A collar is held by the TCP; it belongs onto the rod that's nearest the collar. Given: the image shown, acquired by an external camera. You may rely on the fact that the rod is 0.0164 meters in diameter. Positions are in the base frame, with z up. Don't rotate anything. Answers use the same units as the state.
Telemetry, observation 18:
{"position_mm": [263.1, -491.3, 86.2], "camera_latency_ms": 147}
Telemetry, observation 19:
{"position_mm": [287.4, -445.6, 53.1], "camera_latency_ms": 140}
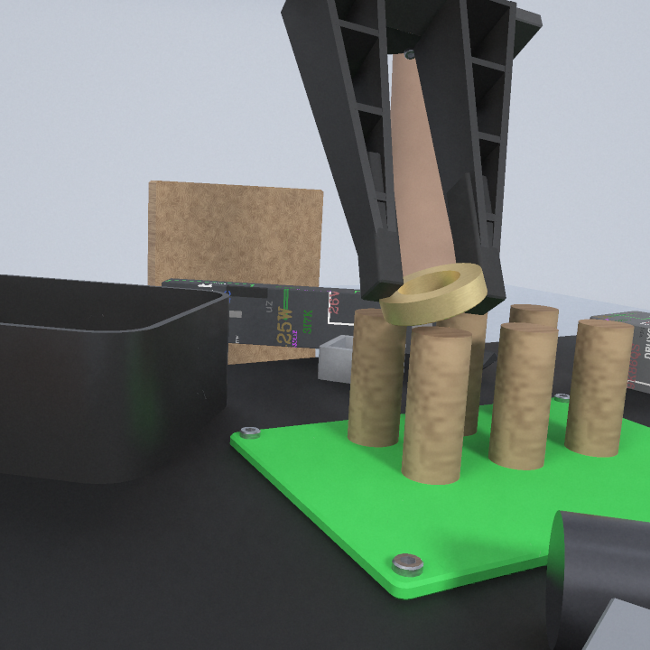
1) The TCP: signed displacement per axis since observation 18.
[24.3, 45.7, -33.1]

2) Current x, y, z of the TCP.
[287.4, -445.6, 53.1]

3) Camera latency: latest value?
140 ms
